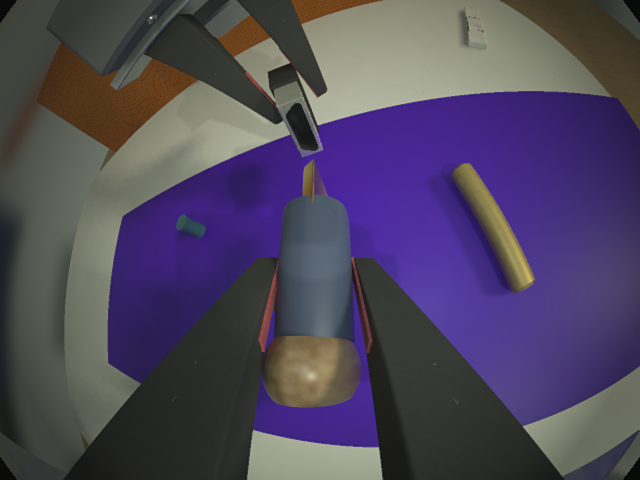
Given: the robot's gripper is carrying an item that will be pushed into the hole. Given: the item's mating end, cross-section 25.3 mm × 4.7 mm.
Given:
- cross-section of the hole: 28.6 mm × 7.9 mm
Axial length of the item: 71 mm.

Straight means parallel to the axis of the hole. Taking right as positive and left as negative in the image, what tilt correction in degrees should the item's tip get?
-12°

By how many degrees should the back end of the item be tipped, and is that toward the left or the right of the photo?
12°, toward the right.

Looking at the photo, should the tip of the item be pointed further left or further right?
It should be pointed further left.

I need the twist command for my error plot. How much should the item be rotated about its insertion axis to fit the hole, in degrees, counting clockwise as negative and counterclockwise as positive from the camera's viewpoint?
2°

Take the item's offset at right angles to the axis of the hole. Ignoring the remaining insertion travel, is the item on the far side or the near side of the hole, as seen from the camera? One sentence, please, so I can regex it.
It is on the far side.

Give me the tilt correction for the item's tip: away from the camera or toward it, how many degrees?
Toward the camera, 2°
